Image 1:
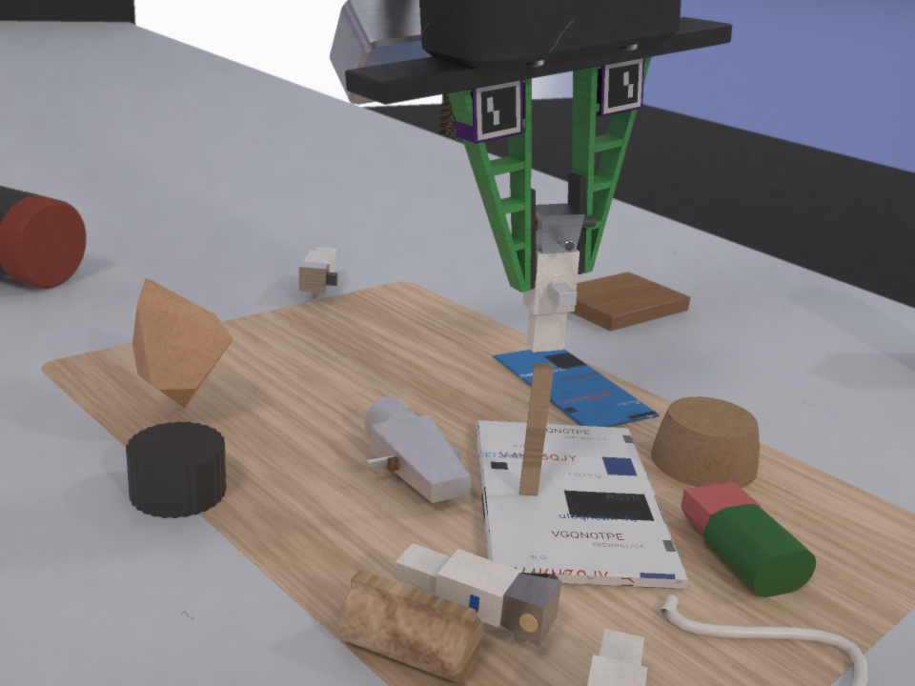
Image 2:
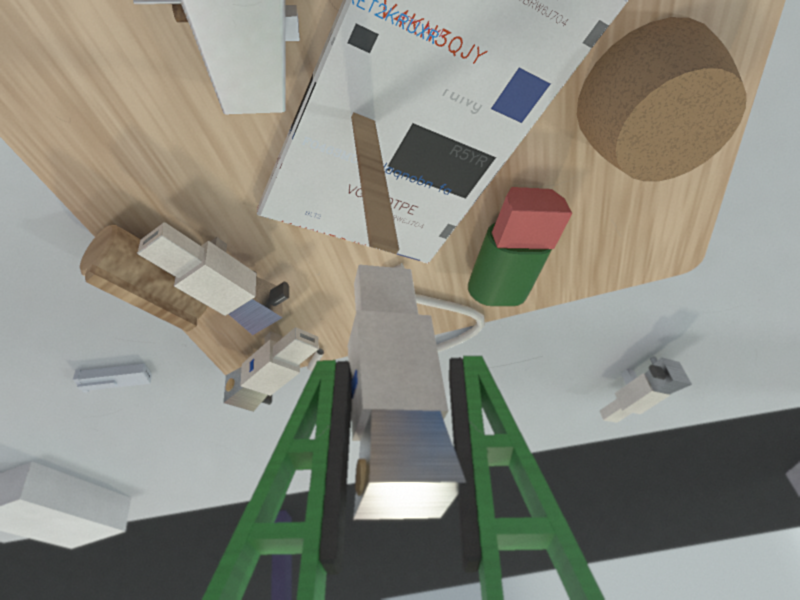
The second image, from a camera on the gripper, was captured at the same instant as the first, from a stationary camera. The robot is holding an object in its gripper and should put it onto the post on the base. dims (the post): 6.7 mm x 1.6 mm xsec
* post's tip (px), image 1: (544, 363)
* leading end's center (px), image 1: (545, 347)
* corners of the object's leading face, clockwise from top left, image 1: (526, 345), (557, 343), (564, 350), (532, 352)
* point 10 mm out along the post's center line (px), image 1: (547, 337)
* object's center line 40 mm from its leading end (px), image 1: (553, 234)
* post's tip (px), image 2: (384, 249)
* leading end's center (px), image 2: (382, 276)
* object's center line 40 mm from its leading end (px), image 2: (402, 452)
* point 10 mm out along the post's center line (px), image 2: (390, 283)
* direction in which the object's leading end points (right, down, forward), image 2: [-0.10, -0.75, 0.66]
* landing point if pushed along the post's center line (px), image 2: (378, 253)
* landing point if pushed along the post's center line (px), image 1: (542, 365)
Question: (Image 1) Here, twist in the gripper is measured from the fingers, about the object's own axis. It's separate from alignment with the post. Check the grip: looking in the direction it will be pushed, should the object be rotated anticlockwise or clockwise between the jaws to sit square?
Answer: It should be rotated anticlockwise between the jaws.
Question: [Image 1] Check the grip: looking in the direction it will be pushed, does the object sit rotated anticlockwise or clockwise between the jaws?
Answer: It sits rotated clockwise between the jaws.
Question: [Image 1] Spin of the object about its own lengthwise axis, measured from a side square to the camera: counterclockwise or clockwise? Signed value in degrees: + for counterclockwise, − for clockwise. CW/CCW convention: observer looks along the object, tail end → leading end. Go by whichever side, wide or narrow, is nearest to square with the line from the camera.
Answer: +23
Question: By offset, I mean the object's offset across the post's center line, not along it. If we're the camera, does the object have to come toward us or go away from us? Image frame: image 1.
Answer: away from us
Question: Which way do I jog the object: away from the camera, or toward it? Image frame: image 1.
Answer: away
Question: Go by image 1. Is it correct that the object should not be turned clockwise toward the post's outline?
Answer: No
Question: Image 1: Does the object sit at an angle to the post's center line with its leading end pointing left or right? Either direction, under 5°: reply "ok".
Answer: ok
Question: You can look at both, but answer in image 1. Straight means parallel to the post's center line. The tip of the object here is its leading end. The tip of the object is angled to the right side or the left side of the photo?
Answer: It is angled to the right side.
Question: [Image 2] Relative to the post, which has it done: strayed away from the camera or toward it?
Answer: away
